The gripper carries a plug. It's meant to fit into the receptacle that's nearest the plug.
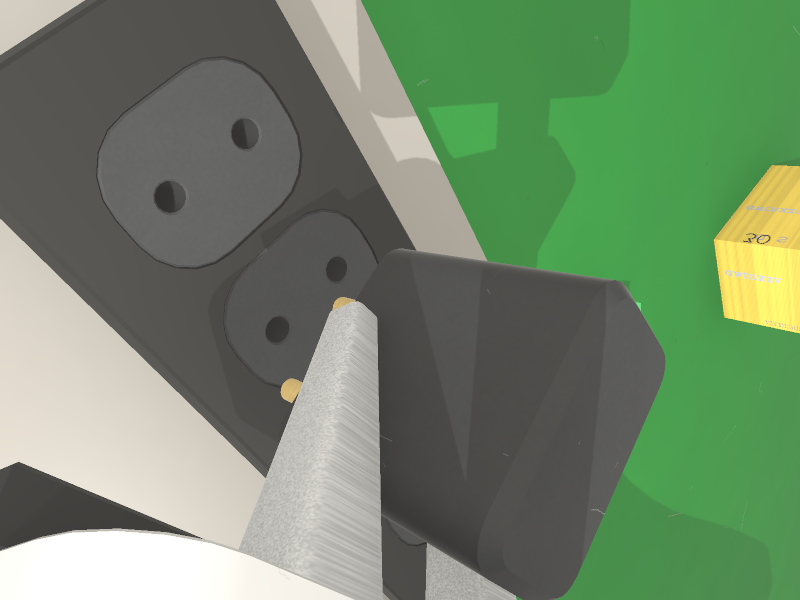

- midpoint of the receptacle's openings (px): (309, 299)
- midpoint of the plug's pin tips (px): (314, 347)
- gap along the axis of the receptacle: 12.8 mm
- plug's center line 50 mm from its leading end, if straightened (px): (513, 434)
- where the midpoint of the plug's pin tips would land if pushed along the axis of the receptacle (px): (281, 332)
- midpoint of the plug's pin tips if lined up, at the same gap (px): (344, 311)
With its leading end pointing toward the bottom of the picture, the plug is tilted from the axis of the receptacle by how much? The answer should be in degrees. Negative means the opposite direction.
2
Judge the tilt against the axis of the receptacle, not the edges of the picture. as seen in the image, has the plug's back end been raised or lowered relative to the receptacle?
it's been raised.
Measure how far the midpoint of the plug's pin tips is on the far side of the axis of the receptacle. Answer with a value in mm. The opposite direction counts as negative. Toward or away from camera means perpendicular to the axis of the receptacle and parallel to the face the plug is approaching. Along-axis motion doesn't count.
-3.5
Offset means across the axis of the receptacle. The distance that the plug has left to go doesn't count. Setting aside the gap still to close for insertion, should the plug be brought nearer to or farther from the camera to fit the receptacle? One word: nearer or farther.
farther
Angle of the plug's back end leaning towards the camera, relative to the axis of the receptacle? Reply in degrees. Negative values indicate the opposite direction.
0
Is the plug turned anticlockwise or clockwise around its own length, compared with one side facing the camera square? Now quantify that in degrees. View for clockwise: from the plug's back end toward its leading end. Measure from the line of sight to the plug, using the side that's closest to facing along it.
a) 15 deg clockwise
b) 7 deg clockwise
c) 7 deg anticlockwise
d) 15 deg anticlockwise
a
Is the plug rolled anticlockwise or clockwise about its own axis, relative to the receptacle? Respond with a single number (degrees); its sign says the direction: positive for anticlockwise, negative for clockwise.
12
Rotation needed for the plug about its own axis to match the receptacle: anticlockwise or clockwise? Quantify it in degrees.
clockwise, 12 deg
